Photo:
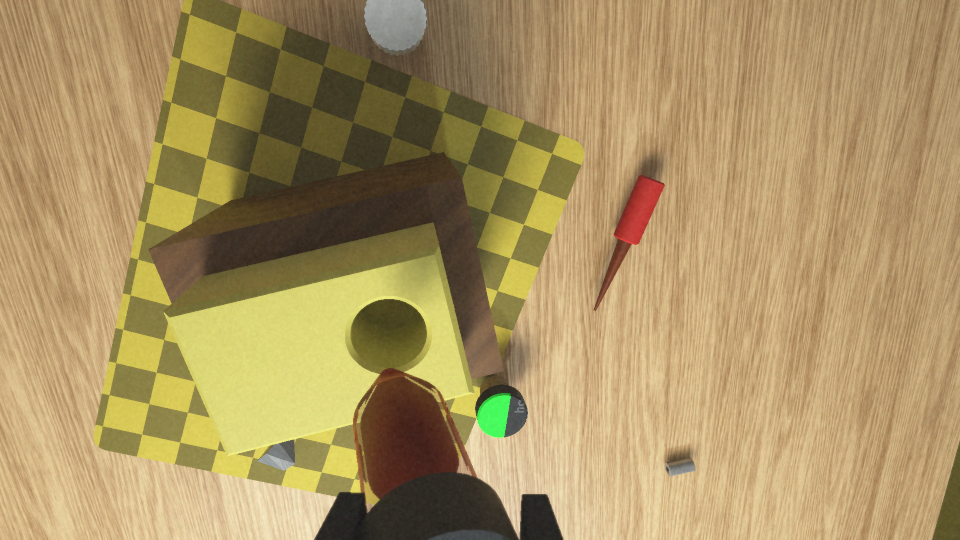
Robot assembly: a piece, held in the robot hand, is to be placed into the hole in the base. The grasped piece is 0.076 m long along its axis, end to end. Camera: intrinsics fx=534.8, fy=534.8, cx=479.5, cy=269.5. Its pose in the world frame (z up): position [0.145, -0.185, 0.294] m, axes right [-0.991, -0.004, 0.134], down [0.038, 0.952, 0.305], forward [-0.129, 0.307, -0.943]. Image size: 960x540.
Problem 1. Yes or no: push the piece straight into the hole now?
No. Tilt the piece's back end 9 degrees left, pivoting on its tip. Move the piece 0.9 mm left and 4.5 mm towards the camera. Then guide it straight in.
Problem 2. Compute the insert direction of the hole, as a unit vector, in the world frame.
[0.00, 0.00, -1.00]
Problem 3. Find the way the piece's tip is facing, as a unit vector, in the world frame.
[0.16, -0.01, -0.99]
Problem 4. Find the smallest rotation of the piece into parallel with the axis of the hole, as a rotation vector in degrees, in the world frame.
[1, 9, 0]
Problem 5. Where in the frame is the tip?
(389, 377)
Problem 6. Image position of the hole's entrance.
(388, 336)
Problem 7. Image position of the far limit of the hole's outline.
(387, 370)
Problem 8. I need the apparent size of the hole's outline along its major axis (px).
77 px
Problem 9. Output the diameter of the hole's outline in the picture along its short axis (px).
69 px
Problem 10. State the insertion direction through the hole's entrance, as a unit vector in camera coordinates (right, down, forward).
[-0.13, -0.31, 0.94]
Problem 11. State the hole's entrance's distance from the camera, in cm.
17.8 cm
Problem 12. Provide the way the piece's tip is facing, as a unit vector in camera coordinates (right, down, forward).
[-0.29, -0.31, 0.91]
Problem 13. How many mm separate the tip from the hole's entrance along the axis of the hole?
18.8 mm
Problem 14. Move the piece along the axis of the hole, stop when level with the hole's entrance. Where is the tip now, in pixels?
(391, 348)
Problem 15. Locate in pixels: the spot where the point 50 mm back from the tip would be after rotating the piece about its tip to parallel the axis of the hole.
(383, 495)
